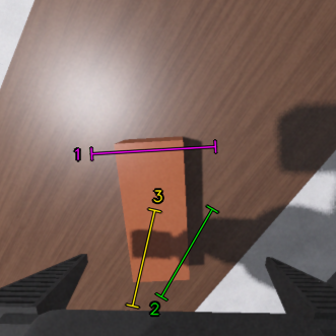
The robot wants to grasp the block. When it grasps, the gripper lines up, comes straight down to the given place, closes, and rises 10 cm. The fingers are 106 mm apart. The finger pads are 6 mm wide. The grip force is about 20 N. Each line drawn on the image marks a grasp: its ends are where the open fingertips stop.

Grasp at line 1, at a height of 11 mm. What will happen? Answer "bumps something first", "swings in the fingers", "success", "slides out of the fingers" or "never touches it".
success
